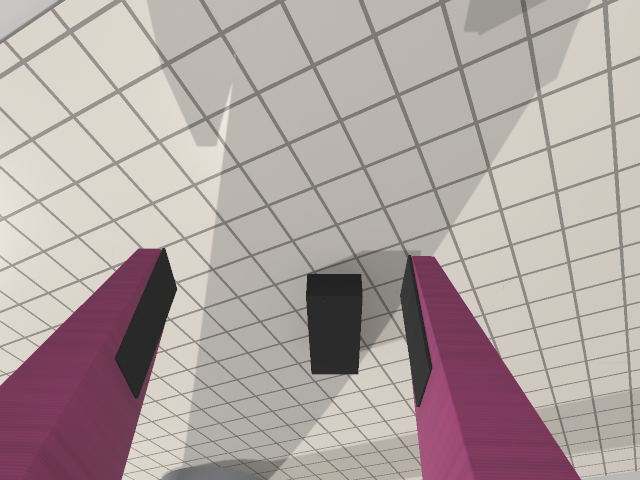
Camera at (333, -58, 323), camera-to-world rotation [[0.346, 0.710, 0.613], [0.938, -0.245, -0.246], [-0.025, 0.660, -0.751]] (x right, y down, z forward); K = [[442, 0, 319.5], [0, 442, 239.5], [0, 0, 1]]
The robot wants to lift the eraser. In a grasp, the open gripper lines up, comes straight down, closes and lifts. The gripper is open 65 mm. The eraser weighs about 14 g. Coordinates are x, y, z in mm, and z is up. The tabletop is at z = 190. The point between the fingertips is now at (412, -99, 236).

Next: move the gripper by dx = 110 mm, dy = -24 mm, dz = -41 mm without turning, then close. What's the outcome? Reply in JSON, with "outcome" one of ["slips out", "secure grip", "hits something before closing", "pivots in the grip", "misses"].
{"outcome": "secure grip"}
